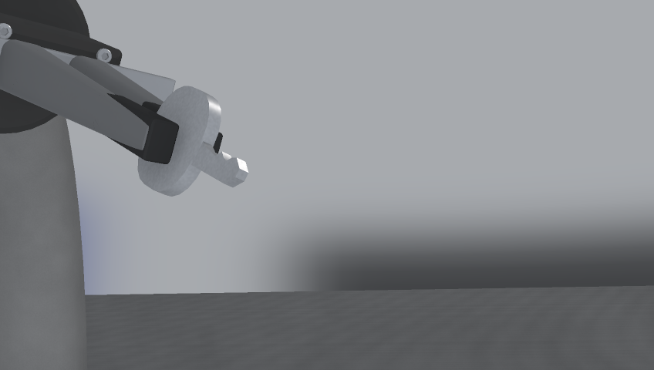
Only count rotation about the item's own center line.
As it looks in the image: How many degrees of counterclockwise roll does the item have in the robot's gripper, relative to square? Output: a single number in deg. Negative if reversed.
-12

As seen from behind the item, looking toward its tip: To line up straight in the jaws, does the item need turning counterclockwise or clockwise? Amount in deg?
12 degrees clockwise
